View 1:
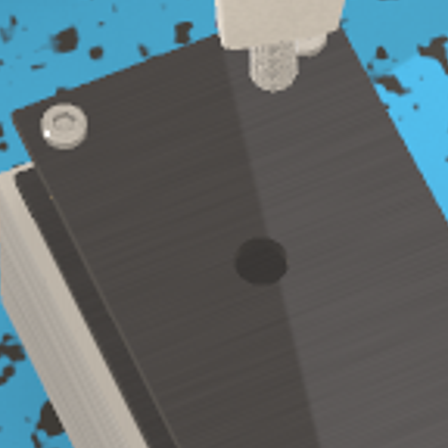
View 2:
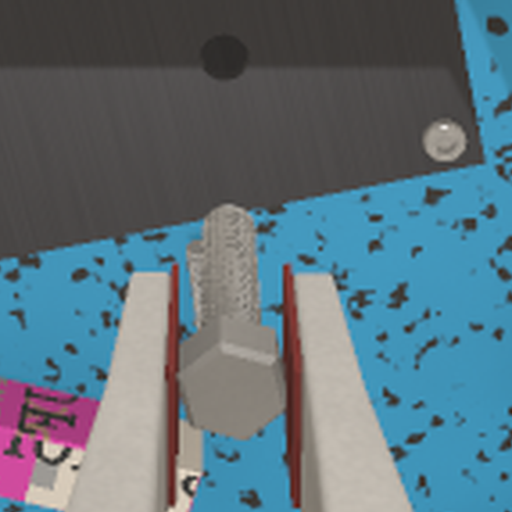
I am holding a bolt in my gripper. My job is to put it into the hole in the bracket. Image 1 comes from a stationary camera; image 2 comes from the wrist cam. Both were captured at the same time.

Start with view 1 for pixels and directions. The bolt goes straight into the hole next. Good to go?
Yes. It's lined up and straight, so guide it straight in.
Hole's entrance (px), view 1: (261, 261)
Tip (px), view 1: (272, 71)
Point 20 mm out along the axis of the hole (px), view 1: (265, 186)
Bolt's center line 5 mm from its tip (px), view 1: (274, 50)
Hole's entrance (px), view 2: (224, 57)
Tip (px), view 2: (228, 227)
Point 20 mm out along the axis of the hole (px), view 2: (225, 117)
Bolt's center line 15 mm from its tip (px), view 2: (230, 306)
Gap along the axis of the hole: 48.0 mm
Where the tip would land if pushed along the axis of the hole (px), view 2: (224, 58)
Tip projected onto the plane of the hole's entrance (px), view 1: (262, 261)
